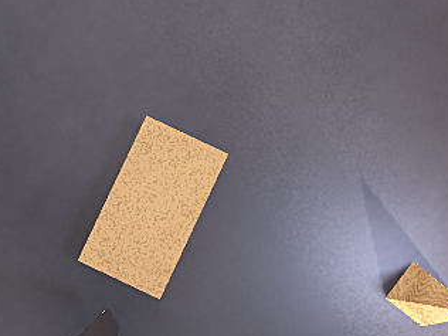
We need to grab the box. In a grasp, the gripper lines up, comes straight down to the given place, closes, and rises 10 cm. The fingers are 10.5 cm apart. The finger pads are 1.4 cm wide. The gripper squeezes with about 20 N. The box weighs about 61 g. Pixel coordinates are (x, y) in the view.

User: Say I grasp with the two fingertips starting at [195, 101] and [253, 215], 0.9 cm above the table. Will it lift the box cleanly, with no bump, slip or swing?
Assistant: No.
